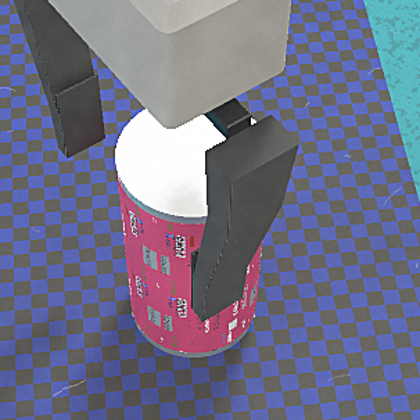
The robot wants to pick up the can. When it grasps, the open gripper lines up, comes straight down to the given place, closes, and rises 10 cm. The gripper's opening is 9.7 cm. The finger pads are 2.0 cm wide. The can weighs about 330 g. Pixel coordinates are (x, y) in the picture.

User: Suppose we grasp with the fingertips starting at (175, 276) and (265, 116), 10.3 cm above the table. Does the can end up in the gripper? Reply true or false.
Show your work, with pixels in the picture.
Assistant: Way in: clear.
The fingers overlap it by 1.9 cm from their tips.
Width at the pads: 6.4 cm
Once gripped, the pads press on it about 5° from head-on.
Weight: about 330 g
Center of mass: (193, 236), 1.4 cm horizontally from the middle of where it's gripped
The pads can hold that.
Answer: true
